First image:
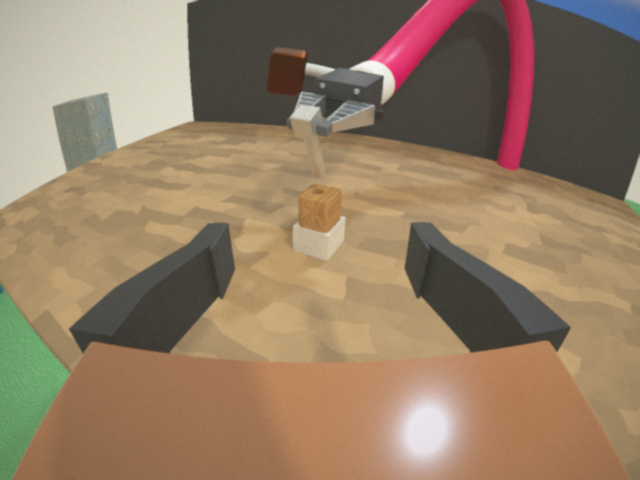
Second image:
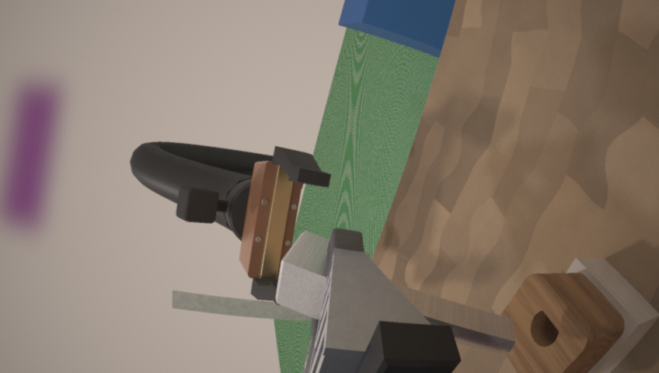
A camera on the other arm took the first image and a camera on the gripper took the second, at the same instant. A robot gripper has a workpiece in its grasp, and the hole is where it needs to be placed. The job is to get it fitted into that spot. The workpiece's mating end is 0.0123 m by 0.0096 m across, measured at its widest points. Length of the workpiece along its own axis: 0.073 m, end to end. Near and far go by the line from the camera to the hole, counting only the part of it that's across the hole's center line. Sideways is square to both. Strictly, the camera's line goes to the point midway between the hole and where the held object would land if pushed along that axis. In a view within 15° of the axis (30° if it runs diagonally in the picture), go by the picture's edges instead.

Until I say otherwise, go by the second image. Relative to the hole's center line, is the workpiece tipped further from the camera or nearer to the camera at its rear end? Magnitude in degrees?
20 deg further
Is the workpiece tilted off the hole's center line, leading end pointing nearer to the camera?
yes
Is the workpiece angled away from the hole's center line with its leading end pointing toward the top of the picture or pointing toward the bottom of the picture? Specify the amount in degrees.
21 deg down
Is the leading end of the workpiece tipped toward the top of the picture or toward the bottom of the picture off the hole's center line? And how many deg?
21 deg down
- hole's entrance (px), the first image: (317, 191)
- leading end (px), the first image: (318, 173)
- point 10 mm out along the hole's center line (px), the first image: (317, 181)
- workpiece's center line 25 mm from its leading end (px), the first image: (314, 154)
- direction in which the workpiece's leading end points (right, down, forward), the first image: [0.14, 0.49, 0.86]
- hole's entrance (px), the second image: (544, 328)
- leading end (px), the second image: (508, 337)
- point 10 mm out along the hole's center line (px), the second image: (526, 331)
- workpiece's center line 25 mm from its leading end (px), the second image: (436, 316)
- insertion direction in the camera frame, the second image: [0.95, 0.15, 0.29]
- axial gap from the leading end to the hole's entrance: 18.5 mm
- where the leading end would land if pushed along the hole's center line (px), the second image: (542, 330)
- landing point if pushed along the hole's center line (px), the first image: (318, 191)
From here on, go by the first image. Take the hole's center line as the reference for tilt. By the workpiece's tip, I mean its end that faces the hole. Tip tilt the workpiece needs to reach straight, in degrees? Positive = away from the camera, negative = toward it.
-27°
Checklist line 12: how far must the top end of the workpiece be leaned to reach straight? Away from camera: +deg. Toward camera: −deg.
27°
